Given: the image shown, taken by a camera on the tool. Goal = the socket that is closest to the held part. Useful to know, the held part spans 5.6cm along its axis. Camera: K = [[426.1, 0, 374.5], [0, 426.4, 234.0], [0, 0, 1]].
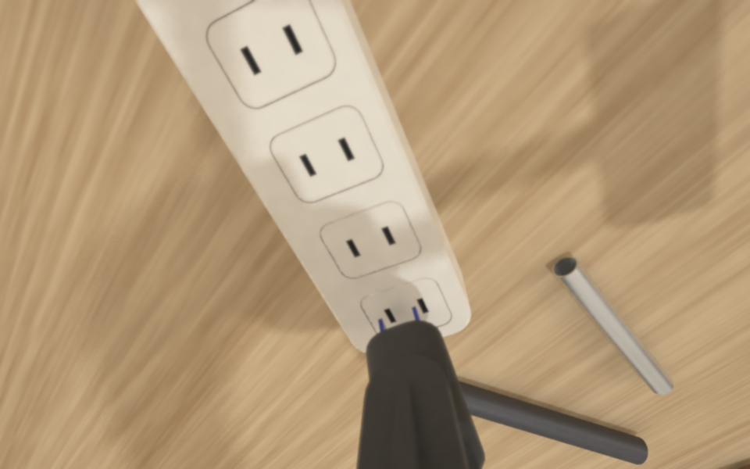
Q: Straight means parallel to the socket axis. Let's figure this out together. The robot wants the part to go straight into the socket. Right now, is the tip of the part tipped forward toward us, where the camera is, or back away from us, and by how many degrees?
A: Back away from us, 3 degrees.
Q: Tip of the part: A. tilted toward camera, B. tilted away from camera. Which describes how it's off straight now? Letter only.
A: B
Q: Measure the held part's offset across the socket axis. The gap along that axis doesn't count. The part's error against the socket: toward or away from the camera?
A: Away
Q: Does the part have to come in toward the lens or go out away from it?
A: in
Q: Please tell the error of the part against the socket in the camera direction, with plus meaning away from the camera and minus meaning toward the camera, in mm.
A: +0.7 mm
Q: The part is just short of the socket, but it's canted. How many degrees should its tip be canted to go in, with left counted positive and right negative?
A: -8°
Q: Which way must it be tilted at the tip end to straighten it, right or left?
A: right
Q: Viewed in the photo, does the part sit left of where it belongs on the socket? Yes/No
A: Yes
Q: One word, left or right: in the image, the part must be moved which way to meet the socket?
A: right
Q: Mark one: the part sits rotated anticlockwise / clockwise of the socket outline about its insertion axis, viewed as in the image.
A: clockwise
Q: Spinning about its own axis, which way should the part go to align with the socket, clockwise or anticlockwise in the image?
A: It should go anticlockwise.
